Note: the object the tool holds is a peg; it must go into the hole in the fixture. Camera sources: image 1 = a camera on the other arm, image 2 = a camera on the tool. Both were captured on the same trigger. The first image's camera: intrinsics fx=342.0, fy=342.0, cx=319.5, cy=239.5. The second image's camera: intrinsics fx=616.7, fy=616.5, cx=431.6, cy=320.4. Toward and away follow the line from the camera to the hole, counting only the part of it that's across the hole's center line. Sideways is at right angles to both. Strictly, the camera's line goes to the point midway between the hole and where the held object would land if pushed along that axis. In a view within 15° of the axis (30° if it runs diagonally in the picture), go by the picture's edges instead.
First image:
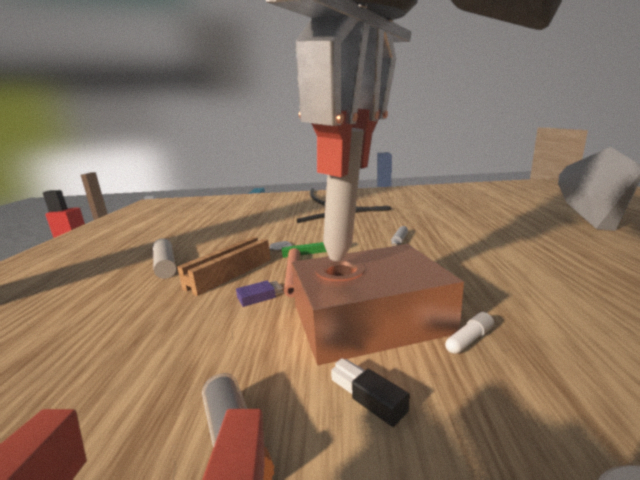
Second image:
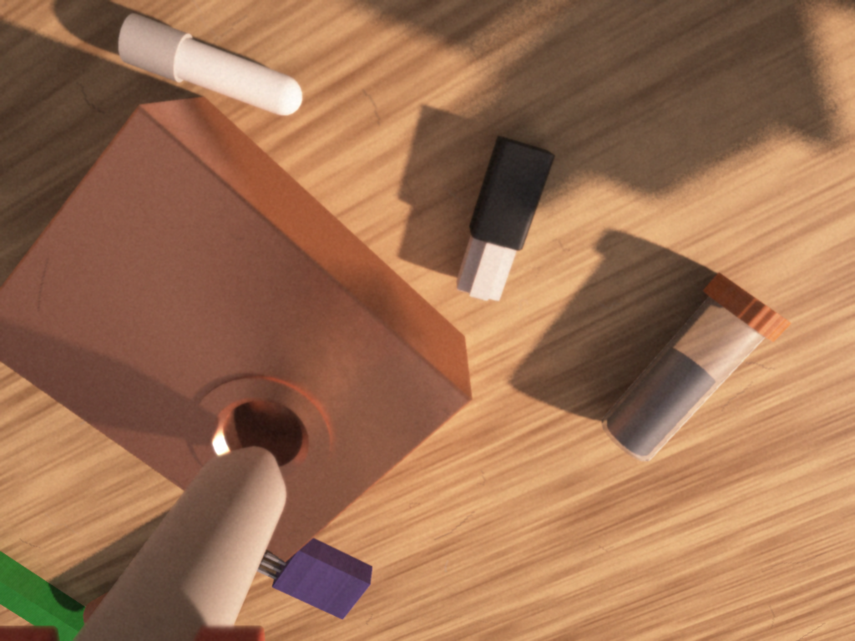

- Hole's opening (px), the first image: (340, 268)
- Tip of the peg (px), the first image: (336, 257)
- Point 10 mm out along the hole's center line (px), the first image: (339, 254)
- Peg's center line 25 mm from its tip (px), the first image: (339, 222)
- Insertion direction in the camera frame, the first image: [0.06, 0.94, 0.34]
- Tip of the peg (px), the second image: (255, 466)
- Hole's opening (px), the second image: (260, 439)
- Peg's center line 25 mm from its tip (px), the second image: (218, 530)
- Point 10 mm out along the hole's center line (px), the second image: (248, 465)
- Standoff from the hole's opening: 7.6 mm
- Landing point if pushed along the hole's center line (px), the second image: (264, 446)
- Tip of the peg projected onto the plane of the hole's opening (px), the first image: (337, 268)
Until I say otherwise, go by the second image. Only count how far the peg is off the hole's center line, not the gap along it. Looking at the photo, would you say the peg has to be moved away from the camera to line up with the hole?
No
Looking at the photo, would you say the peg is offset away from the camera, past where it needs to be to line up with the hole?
Yes
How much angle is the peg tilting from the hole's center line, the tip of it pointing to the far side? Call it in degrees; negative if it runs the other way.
7
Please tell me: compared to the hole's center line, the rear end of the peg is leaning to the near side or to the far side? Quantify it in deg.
7° to the near side
